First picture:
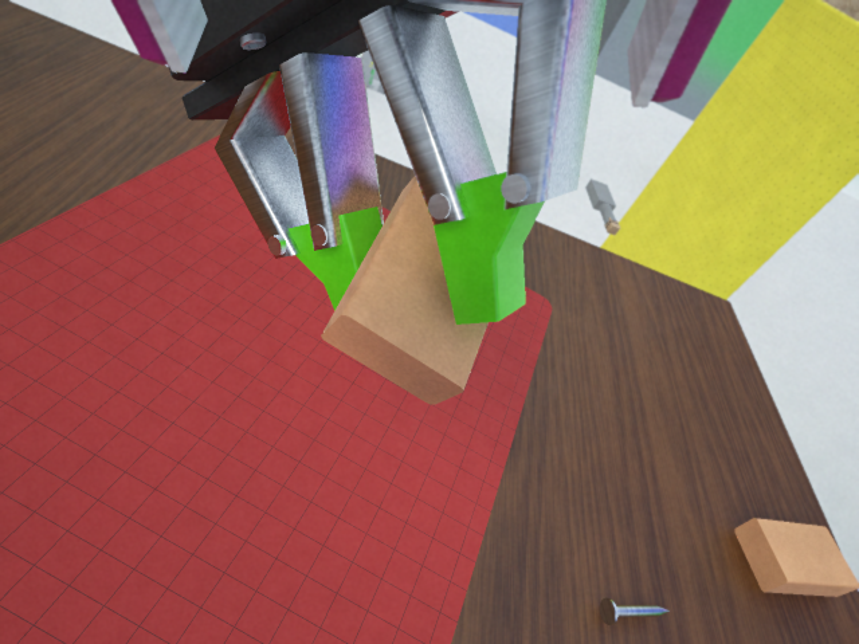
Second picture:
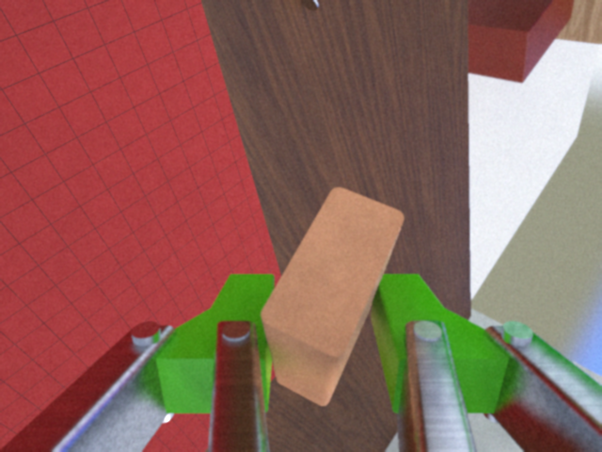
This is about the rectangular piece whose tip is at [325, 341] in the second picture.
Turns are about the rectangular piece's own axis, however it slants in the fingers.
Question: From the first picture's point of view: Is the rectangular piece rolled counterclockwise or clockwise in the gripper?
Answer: counterclockwise
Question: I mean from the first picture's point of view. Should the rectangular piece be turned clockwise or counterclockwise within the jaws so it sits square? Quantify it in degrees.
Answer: 27 deg clockwise
